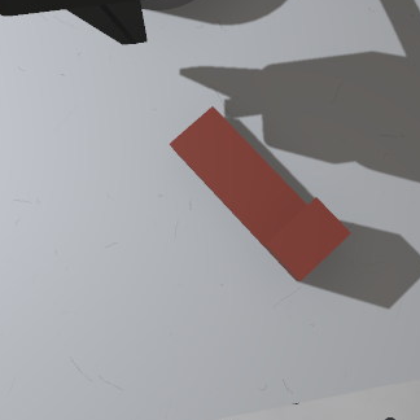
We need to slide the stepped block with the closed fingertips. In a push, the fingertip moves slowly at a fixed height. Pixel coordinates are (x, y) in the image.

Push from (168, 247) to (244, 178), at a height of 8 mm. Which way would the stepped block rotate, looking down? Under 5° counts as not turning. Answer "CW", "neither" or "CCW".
CW
